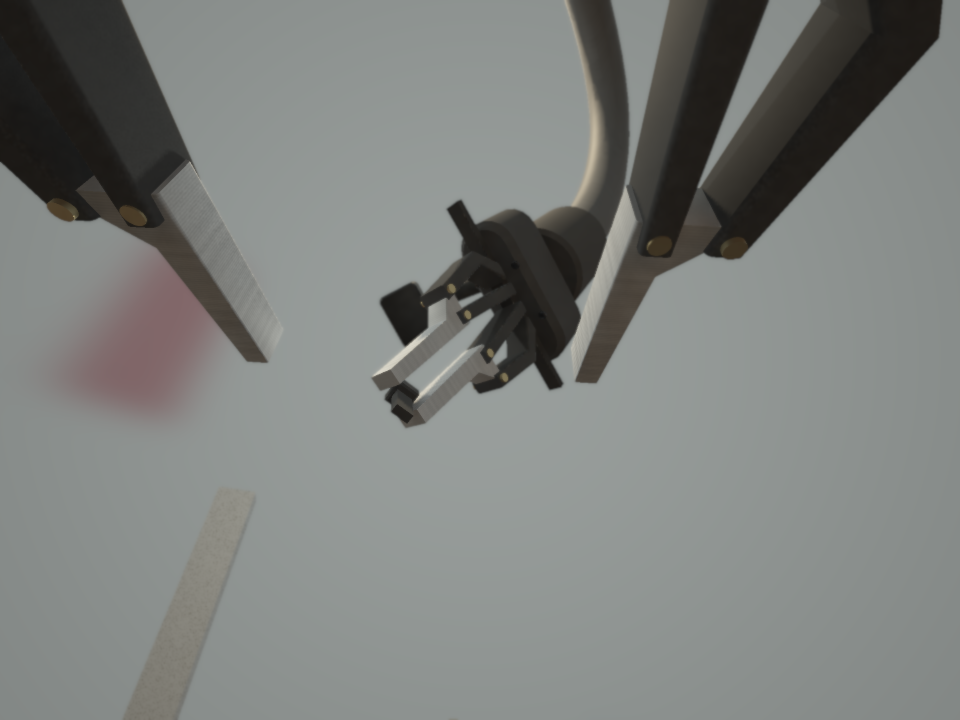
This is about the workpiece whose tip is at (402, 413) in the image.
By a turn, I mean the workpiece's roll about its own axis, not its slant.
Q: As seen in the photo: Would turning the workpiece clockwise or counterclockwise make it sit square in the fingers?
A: Clockwise
